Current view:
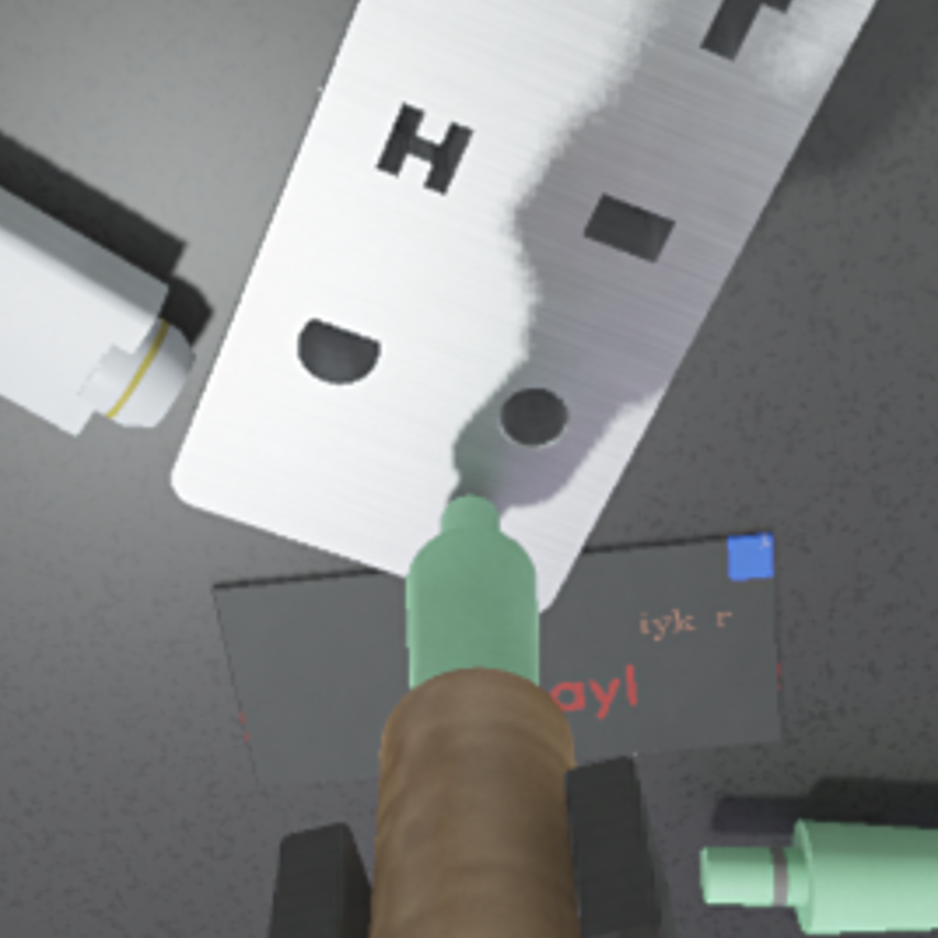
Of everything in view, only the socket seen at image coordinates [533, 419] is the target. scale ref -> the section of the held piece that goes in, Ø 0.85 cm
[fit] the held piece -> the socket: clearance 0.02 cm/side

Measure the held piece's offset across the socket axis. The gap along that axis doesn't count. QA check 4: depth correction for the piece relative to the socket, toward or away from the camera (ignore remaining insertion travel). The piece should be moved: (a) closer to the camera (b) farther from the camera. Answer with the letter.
a
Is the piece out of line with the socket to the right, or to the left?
left
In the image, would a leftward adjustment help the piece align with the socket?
No
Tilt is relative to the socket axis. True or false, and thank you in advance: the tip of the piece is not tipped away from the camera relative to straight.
False
